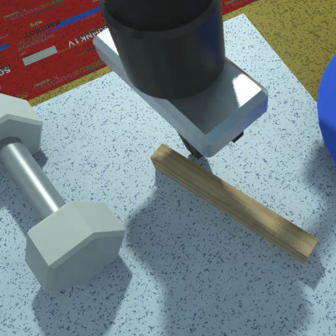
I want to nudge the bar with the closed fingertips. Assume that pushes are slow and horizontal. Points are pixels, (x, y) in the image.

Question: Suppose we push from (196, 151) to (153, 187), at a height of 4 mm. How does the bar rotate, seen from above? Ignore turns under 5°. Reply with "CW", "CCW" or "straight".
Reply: CCW
